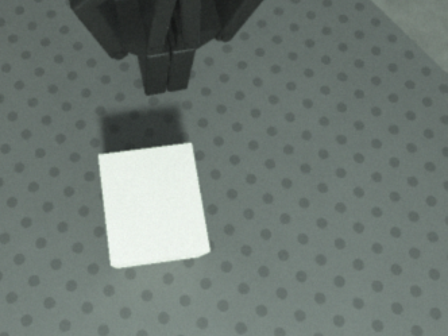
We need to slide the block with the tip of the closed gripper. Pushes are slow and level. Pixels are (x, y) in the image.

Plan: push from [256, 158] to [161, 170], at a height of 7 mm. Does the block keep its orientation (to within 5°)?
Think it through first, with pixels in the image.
In the image, it goes mostly left.
The center of mass is at [151, 209].
The push's line passes above the center of mass.
Pushing left, above the center of mass, turns it counterclockwise.
Answer: No
